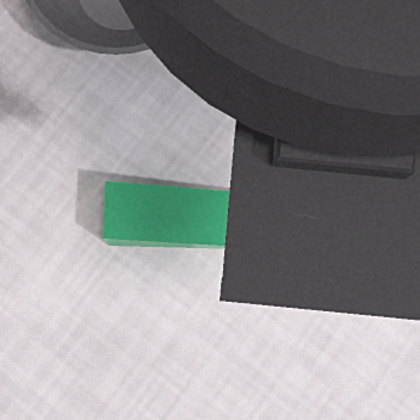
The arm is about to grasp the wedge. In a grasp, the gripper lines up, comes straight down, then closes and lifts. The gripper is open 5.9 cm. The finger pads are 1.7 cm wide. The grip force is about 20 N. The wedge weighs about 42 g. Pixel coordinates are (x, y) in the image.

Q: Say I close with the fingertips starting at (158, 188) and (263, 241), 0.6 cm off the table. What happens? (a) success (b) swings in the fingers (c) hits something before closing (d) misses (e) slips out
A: c
